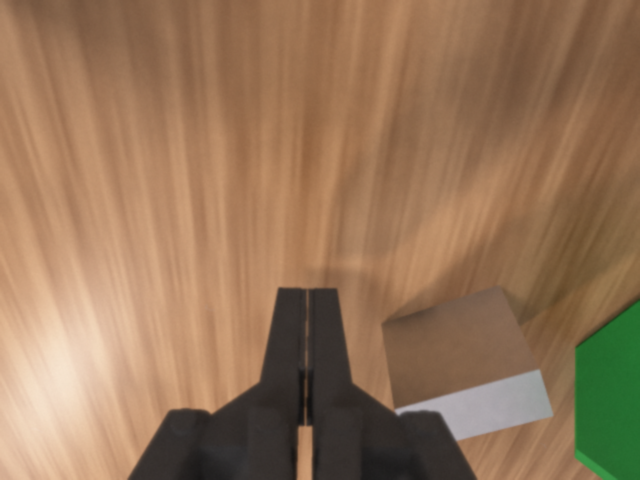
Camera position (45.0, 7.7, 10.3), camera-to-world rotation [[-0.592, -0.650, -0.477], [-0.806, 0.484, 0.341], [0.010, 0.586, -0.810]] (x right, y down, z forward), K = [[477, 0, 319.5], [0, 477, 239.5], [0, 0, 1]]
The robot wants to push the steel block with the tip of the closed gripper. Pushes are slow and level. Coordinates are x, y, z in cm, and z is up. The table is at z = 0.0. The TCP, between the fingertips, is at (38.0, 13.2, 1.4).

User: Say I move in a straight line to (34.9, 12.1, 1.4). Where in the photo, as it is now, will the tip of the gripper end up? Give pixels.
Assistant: (404, 363)

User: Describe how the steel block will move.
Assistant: It slides, and turns counterclockwise by about 25° (seen from above).
